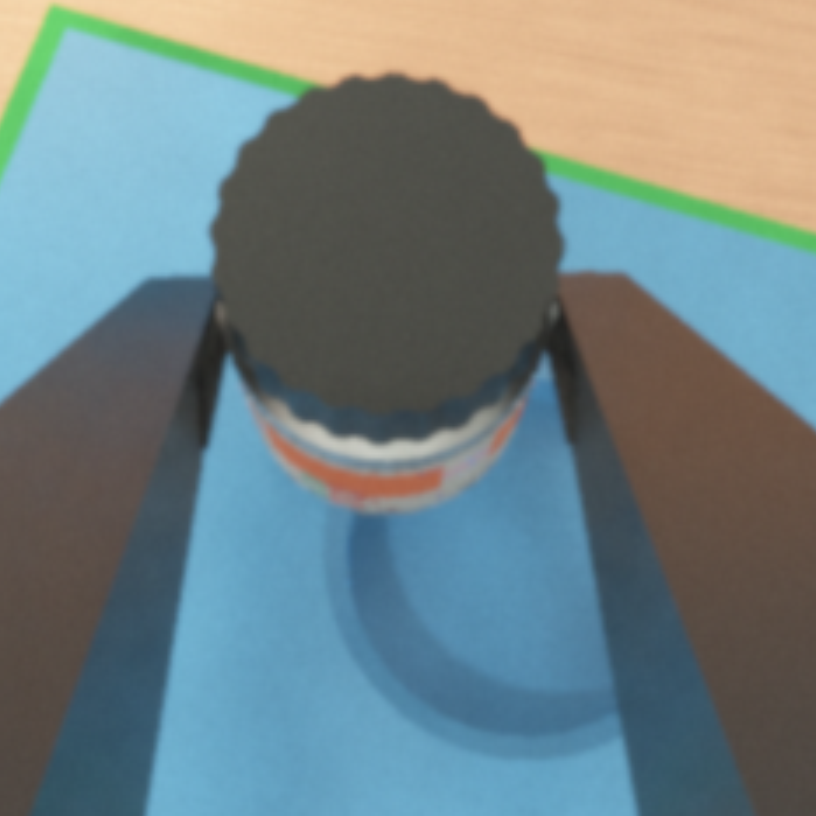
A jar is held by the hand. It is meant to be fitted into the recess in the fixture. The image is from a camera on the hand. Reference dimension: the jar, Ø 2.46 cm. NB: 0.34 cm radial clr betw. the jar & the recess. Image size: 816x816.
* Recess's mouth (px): (524, 547)
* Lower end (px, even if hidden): (386, 380)
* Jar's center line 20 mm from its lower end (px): (387, 331)
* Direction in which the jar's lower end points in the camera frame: [-0.02, 0.33, 0.94]
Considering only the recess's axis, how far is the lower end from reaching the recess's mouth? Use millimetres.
Unclear when looking along the axis: probably 0 to 8 mm. A look from the side would help.
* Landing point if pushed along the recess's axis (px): (386, 382)
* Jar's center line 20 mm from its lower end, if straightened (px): (386, 322)
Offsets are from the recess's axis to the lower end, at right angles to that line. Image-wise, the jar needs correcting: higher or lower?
Lower
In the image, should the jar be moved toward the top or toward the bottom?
Bottom
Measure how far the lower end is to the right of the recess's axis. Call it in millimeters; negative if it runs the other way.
-12.2
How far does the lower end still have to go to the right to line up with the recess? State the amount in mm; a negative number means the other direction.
12.2
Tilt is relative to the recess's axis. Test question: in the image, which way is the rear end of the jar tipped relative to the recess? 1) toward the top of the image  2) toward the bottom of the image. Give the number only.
2
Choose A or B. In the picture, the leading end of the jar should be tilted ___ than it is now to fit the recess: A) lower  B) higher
A
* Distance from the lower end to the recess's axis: 19.1 mm
